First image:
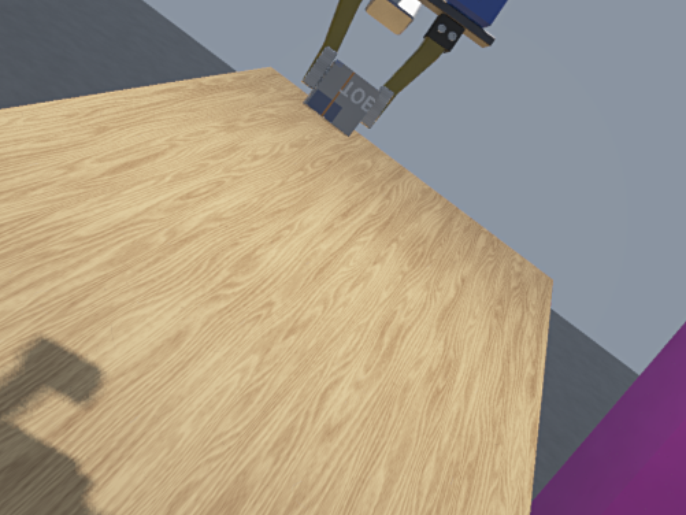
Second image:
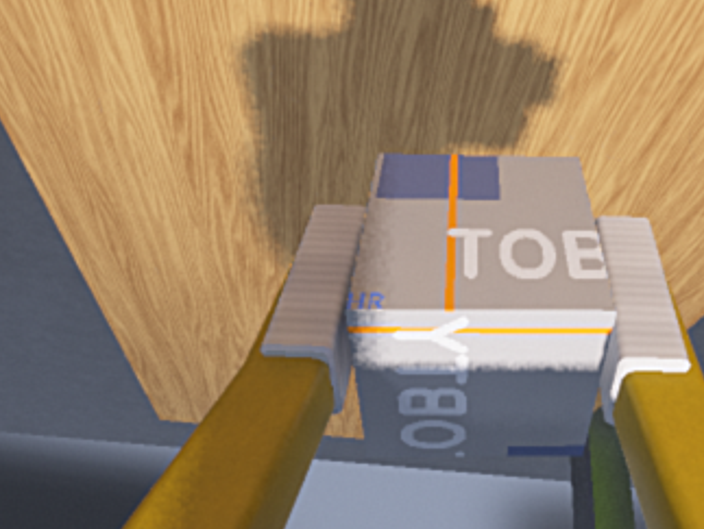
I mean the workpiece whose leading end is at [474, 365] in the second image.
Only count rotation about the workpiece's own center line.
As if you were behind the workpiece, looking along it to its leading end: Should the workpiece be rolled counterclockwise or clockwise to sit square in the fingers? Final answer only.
clockwise

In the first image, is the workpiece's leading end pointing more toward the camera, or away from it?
toward
